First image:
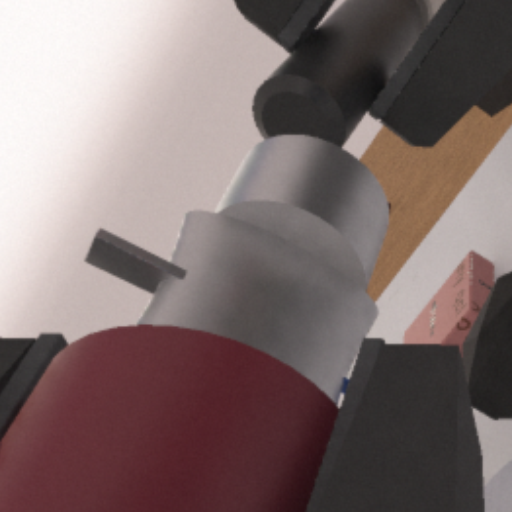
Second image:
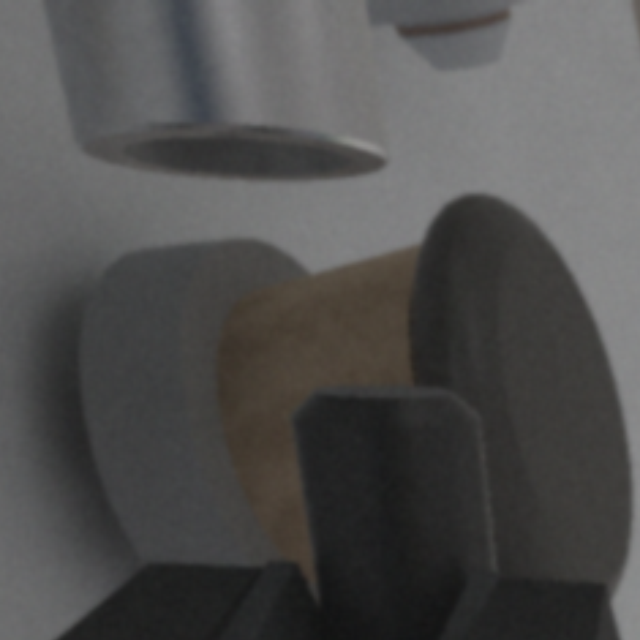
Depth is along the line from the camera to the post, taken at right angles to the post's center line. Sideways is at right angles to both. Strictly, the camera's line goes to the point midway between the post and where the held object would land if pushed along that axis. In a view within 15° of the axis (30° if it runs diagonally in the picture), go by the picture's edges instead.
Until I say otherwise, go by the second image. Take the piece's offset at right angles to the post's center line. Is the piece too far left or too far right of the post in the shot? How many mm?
Left, 6 mm
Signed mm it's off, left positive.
6 mm
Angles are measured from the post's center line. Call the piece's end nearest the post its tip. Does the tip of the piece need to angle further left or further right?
Further left
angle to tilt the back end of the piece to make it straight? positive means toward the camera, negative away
+8.4°
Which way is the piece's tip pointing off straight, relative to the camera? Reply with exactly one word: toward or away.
toward
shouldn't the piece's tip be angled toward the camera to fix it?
no
